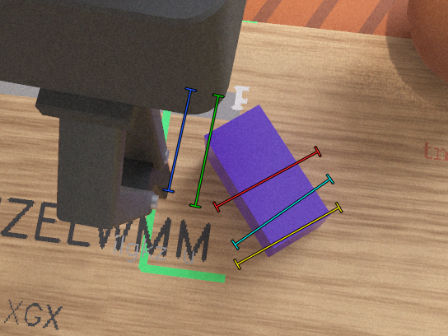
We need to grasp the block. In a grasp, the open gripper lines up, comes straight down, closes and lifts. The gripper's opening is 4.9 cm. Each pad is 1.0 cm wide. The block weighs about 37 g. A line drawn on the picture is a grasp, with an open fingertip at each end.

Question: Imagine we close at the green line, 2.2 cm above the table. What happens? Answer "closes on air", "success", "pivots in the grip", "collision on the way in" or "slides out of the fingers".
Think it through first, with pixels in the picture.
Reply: Open fingertips: (195, 206) and (218, 95)
Way in: clear.
The fingers overlap it by 0.7 cm from their tips.
They meet a corner or a slope.
That's too steep for friction to hold.
Answer: slides out of the fingers
